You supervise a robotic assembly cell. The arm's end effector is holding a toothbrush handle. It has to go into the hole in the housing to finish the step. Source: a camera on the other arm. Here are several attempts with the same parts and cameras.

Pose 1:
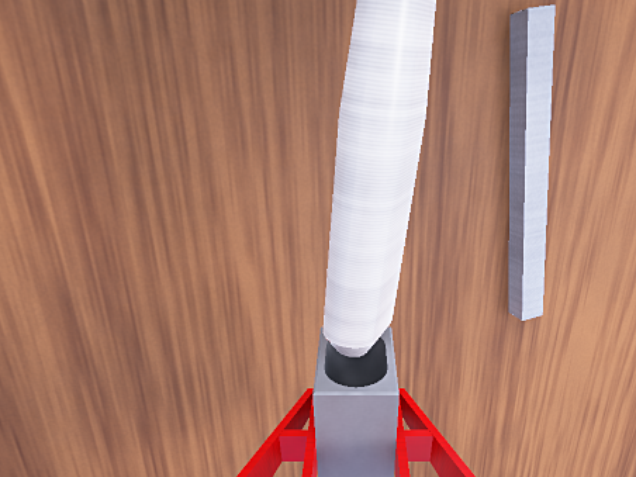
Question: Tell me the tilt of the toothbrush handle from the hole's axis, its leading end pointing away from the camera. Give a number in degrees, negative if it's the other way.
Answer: -0.4
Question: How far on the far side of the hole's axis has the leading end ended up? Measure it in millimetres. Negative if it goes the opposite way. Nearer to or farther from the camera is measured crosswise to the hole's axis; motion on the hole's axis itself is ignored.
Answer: +2
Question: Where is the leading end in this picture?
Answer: (356, 342)
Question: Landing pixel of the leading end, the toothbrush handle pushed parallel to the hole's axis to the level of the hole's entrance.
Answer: (356, 349)
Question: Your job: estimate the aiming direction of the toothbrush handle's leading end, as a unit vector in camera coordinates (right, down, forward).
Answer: [-0.10, 0.83, 0.54]

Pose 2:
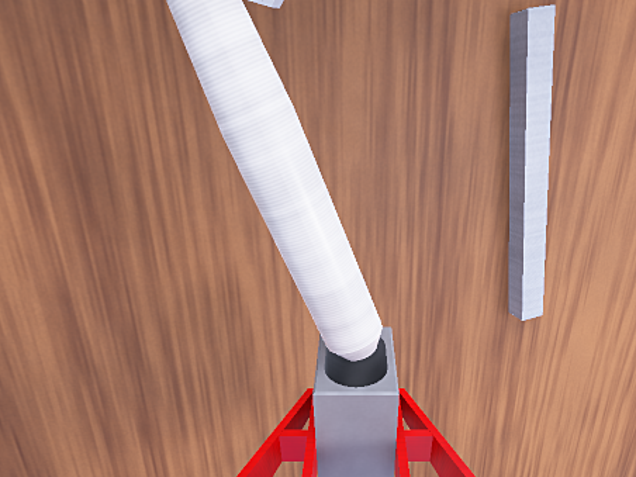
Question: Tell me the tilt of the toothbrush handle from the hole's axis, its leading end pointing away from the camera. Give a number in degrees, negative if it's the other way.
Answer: -0.2
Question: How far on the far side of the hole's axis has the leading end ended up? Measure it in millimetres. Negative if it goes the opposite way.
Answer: -2
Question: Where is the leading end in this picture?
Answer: (358, 344)
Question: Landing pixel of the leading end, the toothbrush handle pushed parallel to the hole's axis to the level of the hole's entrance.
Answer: (358, 362)
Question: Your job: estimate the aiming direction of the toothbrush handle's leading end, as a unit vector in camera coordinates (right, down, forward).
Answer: [0.35, 0.78, 0.51]
